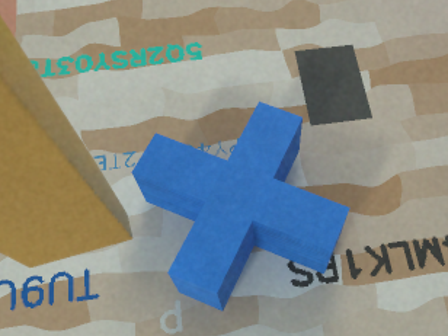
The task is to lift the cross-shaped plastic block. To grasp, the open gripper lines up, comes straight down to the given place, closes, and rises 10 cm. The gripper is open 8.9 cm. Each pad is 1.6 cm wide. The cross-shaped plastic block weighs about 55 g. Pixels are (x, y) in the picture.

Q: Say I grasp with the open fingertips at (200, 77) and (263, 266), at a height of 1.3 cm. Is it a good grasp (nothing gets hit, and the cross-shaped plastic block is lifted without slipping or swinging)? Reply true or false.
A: true
